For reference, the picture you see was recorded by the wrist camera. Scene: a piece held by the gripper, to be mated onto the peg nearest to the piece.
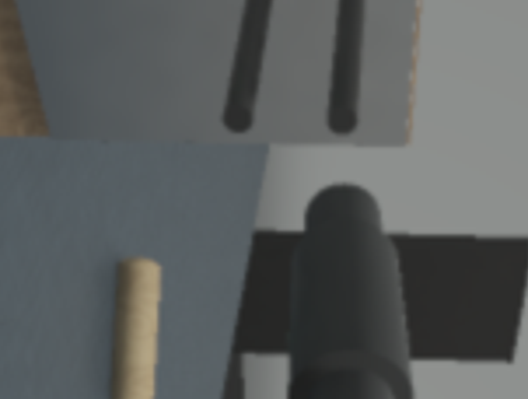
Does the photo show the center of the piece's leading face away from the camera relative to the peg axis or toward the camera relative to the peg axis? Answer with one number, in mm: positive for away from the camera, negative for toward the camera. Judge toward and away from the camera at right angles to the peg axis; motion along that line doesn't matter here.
-2.0
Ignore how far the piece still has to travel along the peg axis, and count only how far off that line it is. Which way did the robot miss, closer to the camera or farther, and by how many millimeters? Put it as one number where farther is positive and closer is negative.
-2.0 mm
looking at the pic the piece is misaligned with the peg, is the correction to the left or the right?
to the left
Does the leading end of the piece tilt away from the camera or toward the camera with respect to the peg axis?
Away
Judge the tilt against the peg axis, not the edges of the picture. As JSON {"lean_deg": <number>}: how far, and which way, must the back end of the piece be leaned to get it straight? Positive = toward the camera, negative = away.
{"lean_deg": -13}
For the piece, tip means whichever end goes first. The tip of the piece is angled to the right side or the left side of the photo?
It is angled to the left side.
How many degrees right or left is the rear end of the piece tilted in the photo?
3° right.
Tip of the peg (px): (342, 121)
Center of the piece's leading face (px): (342, 219)
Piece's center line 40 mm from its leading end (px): (349, 375)
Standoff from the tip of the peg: 26.6 mm
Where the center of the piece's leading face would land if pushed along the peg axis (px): (350, 110)
